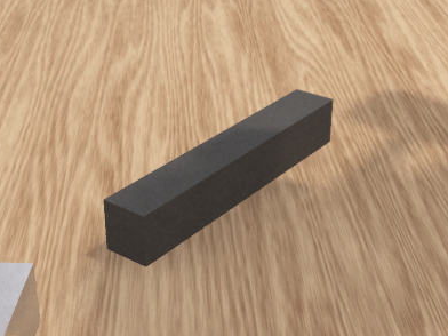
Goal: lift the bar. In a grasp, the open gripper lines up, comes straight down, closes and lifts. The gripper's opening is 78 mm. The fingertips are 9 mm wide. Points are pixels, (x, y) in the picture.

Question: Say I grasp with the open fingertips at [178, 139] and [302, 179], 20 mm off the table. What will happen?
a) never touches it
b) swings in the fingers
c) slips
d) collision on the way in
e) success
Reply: e
